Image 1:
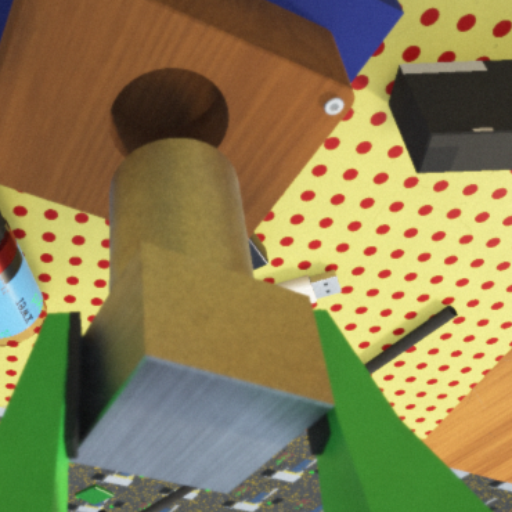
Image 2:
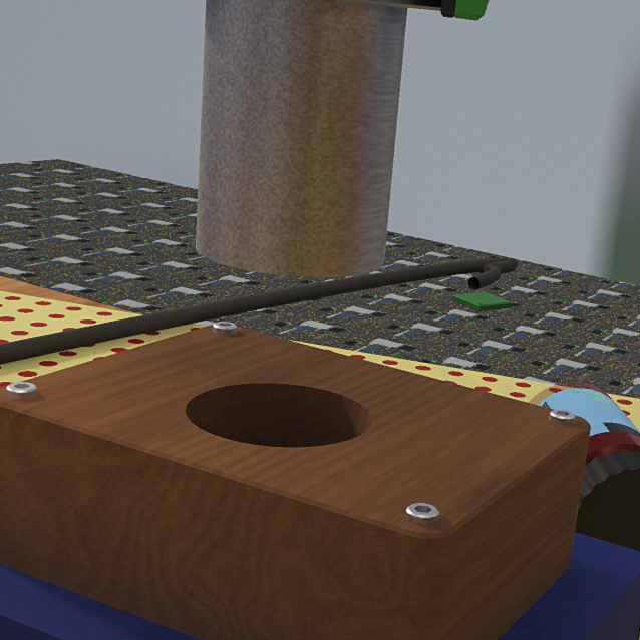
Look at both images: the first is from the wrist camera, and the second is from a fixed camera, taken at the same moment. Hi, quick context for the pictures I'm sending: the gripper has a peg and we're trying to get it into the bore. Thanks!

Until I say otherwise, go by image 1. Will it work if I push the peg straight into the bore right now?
Yes. It's lined up and straight, so push it straight in.
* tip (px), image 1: (173, 192)
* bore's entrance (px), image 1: (168, 123)
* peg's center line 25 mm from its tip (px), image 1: (179, 264)
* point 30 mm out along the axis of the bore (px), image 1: (174, 195)
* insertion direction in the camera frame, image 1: [-0.01, -0.79, 0.62]
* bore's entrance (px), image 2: (280, 412)
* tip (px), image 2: (291, 254)
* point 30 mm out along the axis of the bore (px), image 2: (291, 248)
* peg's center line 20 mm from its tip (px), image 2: (299, 136)
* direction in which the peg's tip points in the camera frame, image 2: [-0.12, 0.94, 0.31]
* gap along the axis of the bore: 2.9 cm
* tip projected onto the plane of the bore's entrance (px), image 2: (280, 413)
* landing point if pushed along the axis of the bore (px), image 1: (168, 122)
